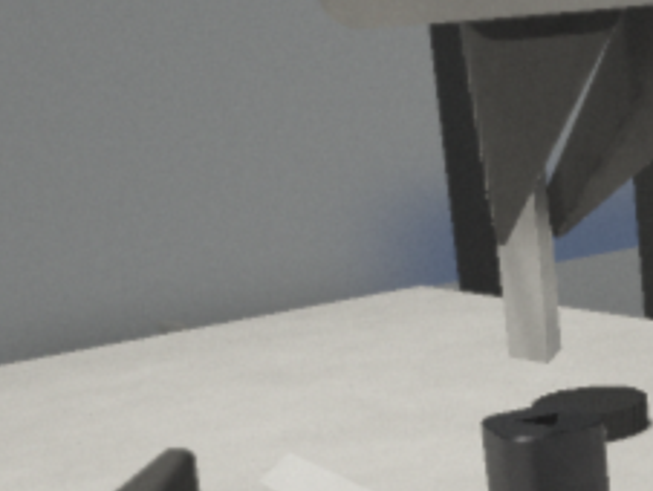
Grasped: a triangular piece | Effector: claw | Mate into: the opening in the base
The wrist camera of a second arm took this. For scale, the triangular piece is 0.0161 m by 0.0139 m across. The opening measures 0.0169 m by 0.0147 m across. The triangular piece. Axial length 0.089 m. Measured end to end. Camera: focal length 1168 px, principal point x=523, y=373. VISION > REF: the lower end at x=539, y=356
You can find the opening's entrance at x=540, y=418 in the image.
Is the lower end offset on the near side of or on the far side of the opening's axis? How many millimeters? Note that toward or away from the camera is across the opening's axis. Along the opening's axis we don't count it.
Can't tell exactly from this view: probably between 8.0 mm to the near side and 6.0 mm to the far side. A closer look or another angle would help.
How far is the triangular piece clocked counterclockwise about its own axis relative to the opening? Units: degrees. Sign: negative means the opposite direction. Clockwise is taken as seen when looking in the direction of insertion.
-5
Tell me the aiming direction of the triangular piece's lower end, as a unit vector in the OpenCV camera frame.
[0.09, 0.96, 0.27]
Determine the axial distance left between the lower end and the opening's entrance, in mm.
19.5 mm
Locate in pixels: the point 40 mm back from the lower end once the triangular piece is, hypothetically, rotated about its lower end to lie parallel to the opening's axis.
x=525, y=218
